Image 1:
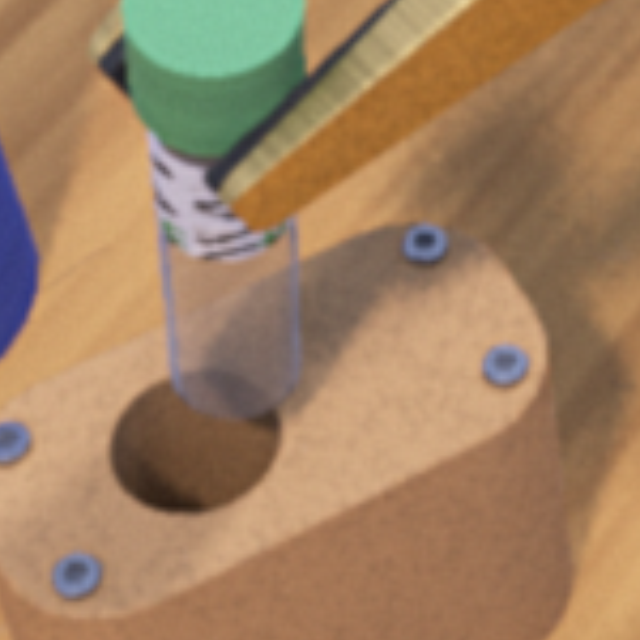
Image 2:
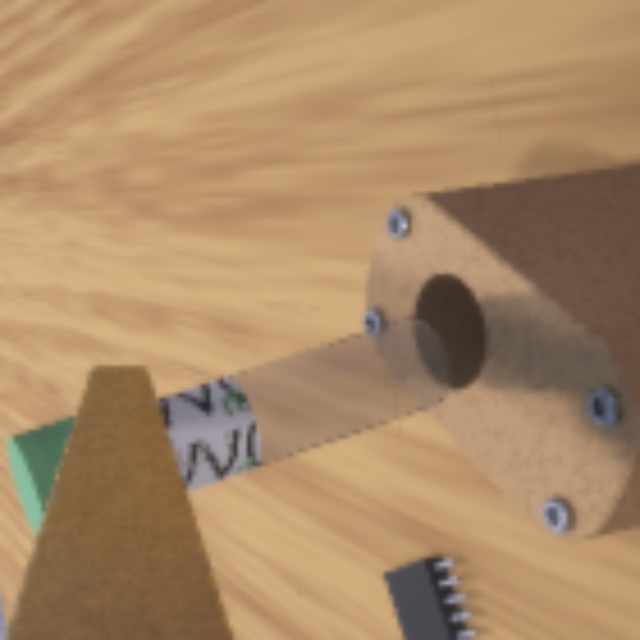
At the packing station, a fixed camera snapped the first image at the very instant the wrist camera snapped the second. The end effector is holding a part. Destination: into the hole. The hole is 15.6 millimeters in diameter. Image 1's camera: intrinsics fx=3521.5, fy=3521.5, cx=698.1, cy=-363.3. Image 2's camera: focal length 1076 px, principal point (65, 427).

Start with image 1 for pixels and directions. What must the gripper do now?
Tilt the part's tail end 4° left and 7° away from the camera, pivoting on its tip. Move the part 5 mm left and 2 mm towards the camera. Then push it straight in.
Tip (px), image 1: (236, 367)
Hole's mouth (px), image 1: (195, 440)
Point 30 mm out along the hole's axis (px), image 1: (145, 230)
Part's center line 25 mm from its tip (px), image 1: (226, 210)
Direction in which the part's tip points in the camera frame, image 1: [-0.06, 0.68, 0.73]
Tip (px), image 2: (425, 360)
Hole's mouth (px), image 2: (448, 332)
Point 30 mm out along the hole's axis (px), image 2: (241, 368)
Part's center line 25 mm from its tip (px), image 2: (248, 419)
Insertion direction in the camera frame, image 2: [0.95, -0.17, 0.25]
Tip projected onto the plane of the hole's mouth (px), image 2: (471, 351)
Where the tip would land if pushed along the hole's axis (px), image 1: (246, 413)
